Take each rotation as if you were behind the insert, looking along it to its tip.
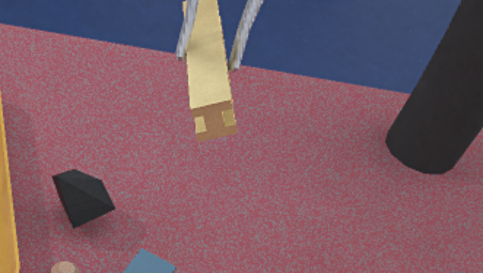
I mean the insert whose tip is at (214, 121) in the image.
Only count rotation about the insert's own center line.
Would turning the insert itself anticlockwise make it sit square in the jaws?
Yes
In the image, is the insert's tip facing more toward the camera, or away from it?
Toward
